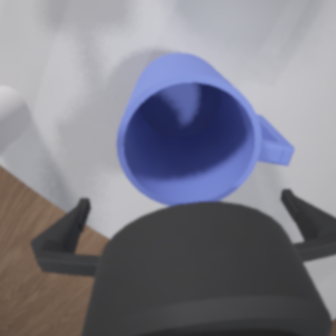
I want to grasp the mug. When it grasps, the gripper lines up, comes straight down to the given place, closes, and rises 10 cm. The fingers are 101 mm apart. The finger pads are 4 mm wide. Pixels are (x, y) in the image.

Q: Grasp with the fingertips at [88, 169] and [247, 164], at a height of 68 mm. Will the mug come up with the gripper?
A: No.
